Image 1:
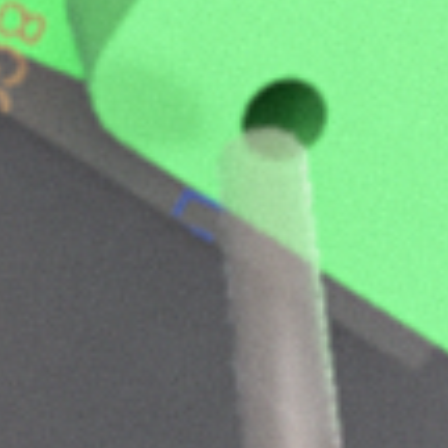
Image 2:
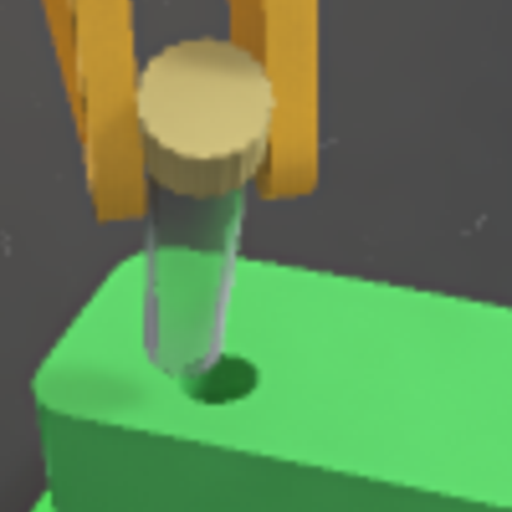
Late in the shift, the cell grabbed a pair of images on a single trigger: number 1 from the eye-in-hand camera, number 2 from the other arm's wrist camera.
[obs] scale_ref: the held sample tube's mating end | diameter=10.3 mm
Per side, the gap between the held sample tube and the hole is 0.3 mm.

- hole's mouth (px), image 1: (284, 119)
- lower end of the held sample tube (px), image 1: (259, 152)
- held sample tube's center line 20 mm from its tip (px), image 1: (274, 295)
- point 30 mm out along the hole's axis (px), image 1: (345, 207)
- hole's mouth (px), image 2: (218, 378)
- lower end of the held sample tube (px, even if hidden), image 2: (183, 342)
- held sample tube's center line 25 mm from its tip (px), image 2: (189, 273)
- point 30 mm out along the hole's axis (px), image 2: (205, 188)
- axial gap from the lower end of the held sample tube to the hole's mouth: 8.0 mm
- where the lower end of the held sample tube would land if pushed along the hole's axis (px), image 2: (187, 390)
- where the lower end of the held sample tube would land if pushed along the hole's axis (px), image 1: (246, 131)
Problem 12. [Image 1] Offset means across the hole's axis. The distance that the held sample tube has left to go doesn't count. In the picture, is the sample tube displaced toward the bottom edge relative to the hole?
Yes
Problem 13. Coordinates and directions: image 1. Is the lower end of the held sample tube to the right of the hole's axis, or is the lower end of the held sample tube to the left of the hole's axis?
left
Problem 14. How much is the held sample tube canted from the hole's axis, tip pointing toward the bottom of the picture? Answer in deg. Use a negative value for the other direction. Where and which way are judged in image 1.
-35
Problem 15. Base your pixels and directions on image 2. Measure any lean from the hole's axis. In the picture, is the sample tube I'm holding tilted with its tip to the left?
Yes
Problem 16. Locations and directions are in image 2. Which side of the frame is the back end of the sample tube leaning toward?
Right
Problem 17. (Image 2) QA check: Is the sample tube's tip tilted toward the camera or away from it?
The tip is tilted 35° away from the camera.
